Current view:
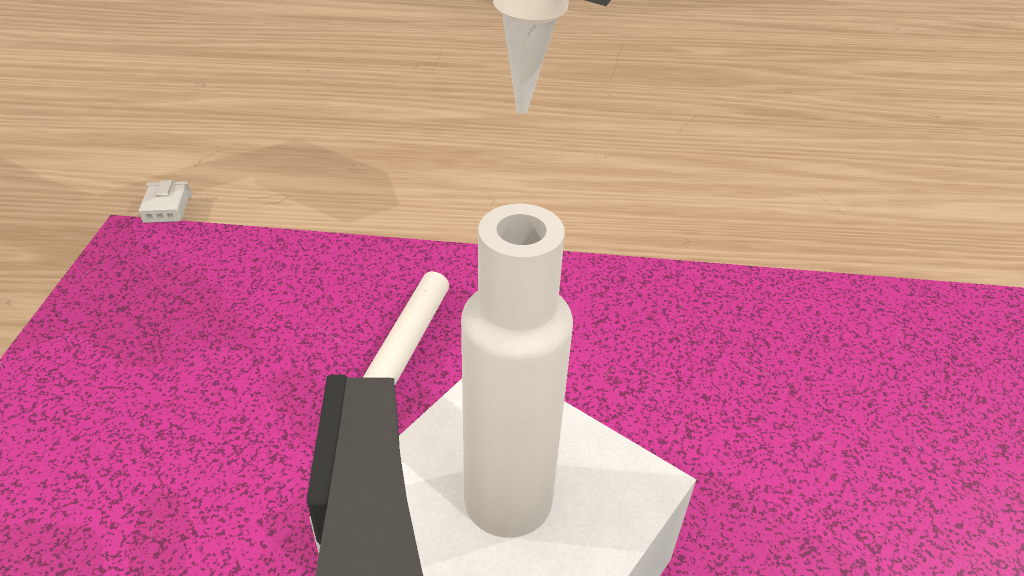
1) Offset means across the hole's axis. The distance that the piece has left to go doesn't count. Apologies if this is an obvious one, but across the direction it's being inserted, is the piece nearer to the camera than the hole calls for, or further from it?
further

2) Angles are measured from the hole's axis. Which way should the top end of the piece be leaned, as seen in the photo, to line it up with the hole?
Left

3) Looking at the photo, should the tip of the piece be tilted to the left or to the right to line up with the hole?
To the right.

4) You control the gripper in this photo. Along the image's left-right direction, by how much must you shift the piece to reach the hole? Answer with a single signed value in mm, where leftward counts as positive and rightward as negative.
-0.8 mm

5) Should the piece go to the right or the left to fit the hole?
It should go to the right.

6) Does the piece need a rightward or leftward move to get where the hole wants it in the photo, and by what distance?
Rightward, 0.8 mm
